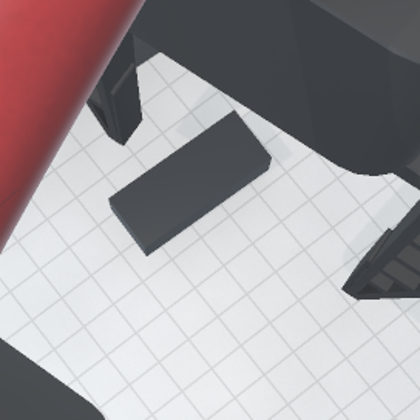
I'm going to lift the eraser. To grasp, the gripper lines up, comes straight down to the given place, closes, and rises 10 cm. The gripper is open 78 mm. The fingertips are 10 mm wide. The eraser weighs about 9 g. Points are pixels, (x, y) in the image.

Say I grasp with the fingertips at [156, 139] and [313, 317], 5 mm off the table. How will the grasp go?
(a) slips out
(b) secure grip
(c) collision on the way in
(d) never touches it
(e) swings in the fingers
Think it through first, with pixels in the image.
Way in: clear.
The fingers overlap it by 6 mm from their tips.
Width at the pads: 19 mm
Once gripped, the pads press on it head-on.
Weight: about 9 g
Center of mass: [190, 183], 1 mm horizontally from the middle of where it's gripped
The pads can hold that.
Answer: b
